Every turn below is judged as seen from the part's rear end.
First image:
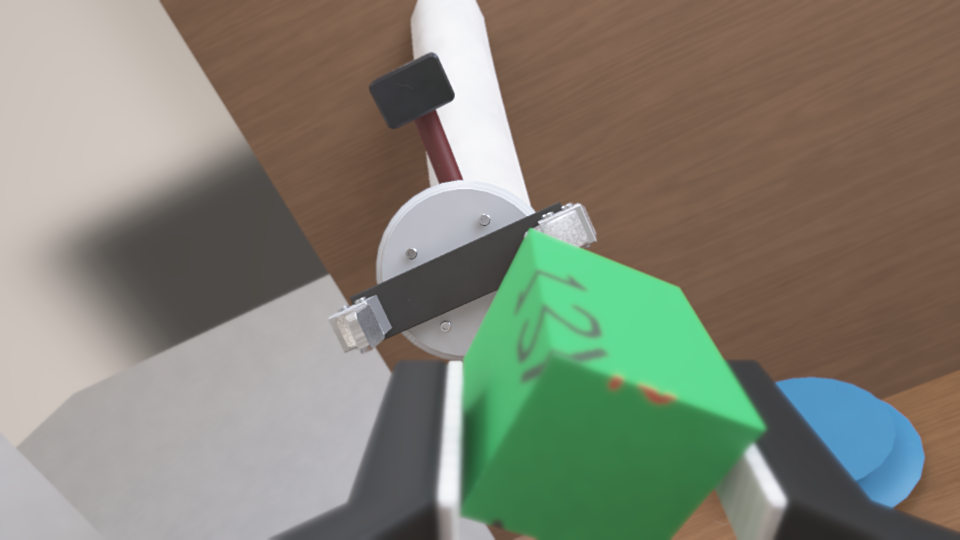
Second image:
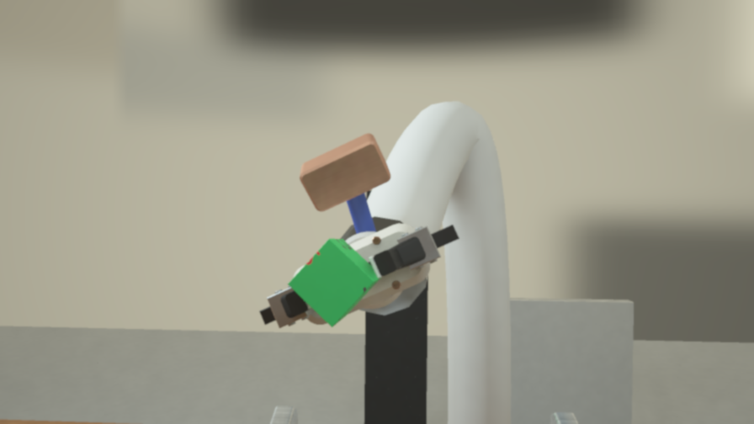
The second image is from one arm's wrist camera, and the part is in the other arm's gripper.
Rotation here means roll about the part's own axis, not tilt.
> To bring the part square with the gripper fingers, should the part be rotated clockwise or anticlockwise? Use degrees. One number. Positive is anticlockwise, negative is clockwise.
23.1
